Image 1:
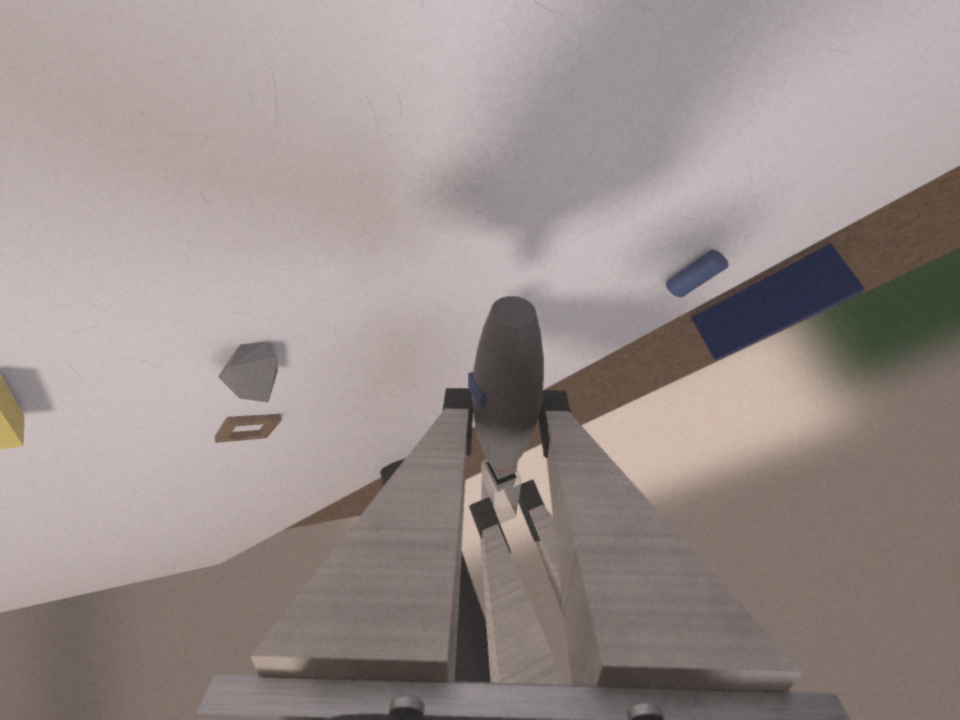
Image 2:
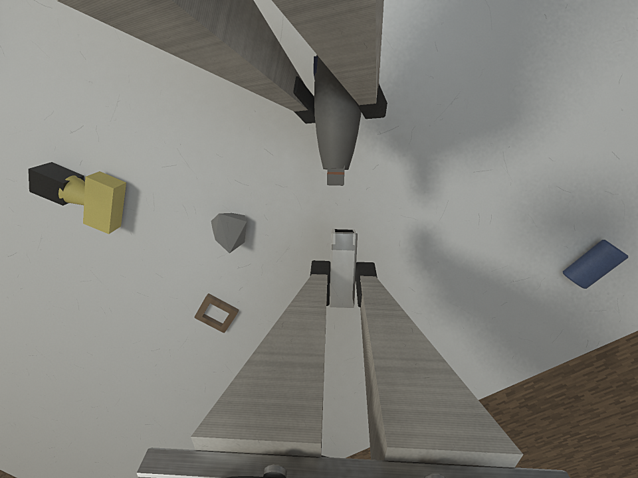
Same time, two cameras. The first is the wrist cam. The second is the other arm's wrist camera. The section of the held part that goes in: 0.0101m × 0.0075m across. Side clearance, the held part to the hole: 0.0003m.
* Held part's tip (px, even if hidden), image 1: (501, 465)
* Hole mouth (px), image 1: (501, 469)
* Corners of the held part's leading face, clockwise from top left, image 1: (487, 457), (504, 451), (515, 472), (498, 479)
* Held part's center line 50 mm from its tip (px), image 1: (508, 377)
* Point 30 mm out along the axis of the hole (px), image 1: (504, 429)
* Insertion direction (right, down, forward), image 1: [0.00, 0.67, 0.74]
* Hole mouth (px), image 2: (344, 230)
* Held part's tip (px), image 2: (335, 185)
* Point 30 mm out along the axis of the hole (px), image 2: (346, 167)
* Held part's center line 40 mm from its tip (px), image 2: (338, 90)
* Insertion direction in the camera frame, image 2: [-0.03, 0.99, 0.16]
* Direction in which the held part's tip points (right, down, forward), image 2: [-0.03, 0.99, 0.16]
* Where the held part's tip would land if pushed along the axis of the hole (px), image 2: (333, 233)
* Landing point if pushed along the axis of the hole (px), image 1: (499, 492)

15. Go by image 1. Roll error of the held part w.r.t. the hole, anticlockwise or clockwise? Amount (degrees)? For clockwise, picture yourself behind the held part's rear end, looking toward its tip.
0°

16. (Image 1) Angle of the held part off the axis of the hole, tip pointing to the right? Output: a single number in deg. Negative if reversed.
0

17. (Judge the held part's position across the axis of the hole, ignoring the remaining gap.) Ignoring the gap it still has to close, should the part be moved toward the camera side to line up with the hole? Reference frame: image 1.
No

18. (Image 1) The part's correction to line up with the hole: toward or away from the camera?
Away

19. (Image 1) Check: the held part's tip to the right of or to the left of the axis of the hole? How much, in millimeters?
Left, 0.2 mm

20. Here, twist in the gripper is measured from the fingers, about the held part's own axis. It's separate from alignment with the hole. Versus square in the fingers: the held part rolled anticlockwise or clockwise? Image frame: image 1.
Anticlockwise

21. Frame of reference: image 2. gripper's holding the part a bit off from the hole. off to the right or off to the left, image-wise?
to the left

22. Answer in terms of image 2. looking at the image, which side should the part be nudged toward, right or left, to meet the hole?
right

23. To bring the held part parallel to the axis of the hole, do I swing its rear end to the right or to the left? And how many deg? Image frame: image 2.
0°
